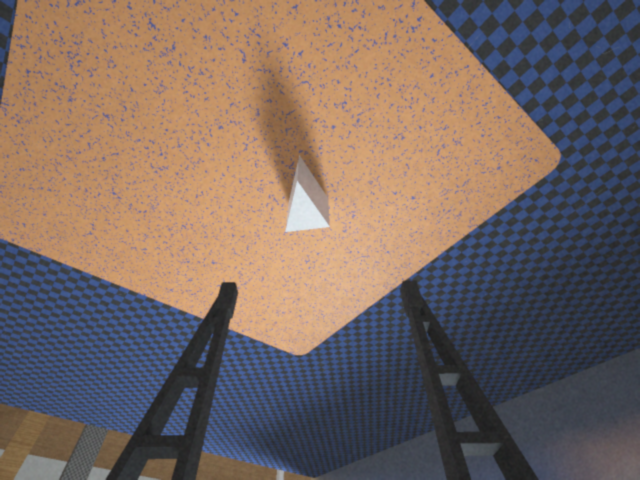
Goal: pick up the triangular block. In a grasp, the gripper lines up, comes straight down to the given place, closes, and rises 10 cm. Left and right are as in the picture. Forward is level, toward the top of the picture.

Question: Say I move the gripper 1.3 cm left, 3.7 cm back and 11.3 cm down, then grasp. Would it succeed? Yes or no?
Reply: Yes
